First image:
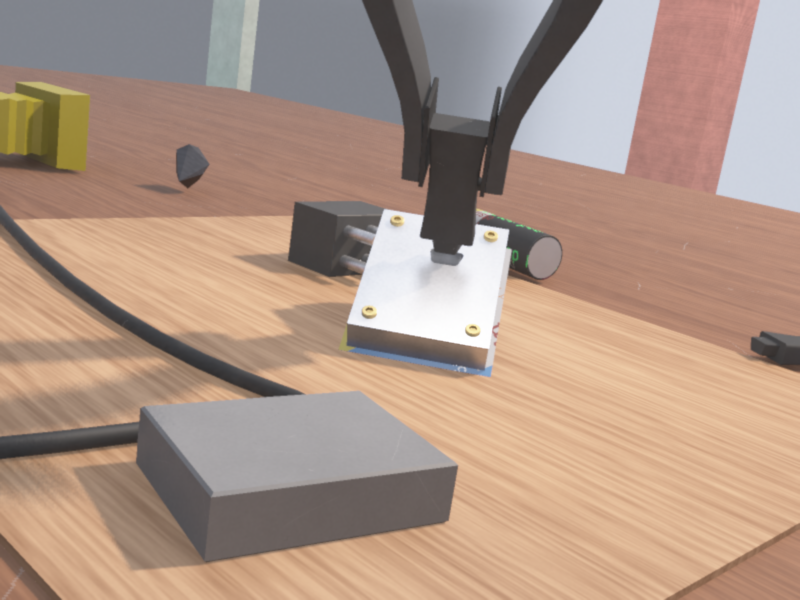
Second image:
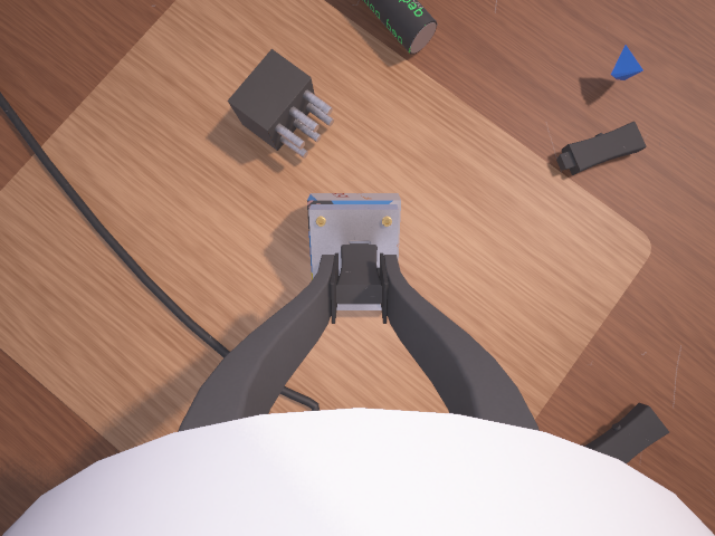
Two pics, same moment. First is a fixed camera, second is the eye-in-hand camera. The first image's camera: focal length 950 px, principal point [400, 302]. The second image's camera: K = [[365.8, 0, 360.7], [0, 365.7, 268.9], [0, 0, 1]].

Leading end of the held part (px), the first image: [445, 248]
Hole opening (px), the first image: [445, 257]
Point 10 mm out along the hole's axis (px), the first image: [448, 233]
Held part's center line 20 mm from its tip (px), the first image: [451, 199]
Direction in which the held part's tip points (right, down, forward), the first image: [-0.05, 0.71, 0.70]
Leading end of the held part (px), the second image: [359, 248]
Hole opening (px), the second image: [359, 247]
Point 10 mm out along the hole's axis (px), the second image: [359, 254]
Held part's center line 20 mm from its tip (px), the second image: [359, 264]
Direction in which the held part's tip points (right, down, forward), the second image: [-0.01, -0.41, 0.91]
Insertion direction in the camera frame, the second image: [0.00, -0.41, 0.91]
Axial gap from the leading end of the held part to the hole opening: 3 mm
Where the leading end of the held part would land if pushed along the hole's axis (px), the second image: [359, 245]
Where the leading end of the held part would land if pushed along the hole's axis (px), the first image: [445, 255]

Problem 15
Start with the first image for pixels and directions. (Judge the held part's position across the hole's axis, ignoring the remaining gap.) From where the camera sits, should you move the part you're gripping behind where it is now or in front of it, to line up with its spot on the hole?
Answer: In front

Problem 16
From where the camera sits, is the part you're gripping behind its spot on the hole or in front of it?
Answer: Behind
